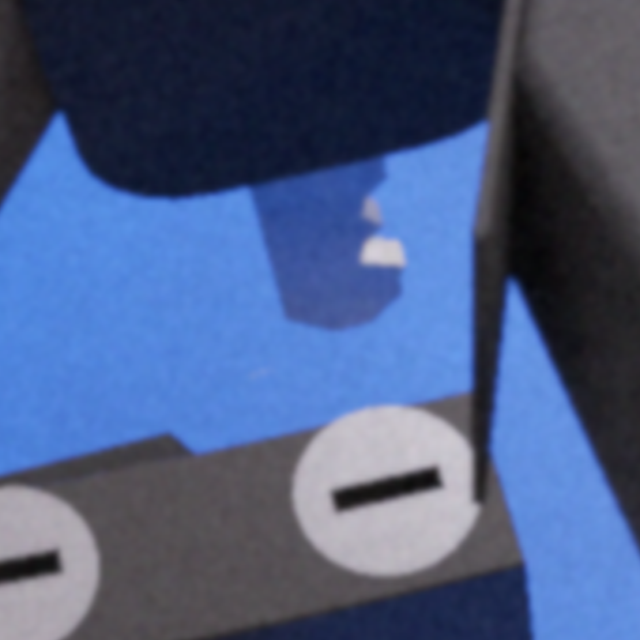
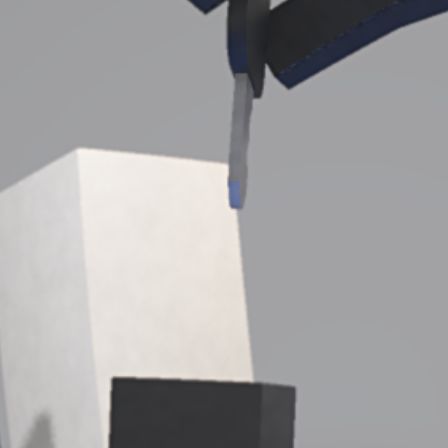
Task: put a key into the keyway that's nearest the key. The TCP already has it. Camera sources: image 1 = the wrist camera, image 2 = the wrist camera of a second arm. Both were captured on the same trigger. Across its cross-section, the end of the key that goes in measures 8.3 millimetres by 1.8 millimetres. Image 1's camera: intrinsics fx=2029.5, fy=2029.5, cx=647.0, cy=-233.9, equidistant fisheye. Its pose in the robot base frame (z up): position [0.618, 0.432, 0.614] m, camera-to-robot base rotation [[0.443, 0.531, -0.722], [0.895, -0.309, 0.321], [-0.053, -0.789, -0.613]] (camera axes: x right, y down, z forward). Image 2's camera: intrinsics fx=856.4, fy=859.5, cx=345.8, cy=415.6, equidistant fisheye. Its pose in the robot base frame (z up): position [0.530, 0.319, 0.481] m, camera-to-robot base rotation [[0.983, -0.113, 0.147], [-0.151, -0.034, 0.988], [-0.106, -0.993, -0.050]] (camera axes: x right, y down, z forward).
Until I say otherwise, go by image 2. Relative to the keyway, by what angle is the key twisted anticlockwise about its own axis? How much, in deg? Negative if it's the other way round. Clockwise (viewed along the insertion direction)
0
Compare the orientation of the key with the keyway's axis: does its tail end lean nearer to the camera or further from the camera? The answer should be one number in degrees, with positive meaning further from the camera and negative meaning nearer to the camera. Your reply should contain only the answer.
0
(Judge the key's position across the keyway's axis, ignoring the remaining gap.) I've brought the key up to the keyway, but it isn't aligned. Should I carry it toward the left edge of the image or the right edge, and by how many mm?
The right edge, 1 mm
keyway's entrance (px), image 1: (387, 489)
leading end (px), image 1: (349, 316)
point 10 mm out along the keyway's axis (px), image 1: (374, 434)
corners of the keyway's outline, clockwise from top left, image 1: (328, 489), (438, 463), (445, 488), (334, 515)
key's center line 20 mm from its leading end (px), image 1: (313, 151)
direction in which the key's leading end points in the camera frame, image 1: [-0.01, 0.70, 0.72]
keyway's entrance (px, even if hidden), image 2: (232, 382)
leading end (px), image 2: (235, 207)
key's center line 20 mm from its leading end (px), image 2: (244, 82)
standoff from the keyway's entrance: 26 mm
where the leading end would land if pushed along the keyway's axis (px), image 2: (226, 382)
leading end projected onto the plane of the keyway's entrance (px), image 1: (385, 477)
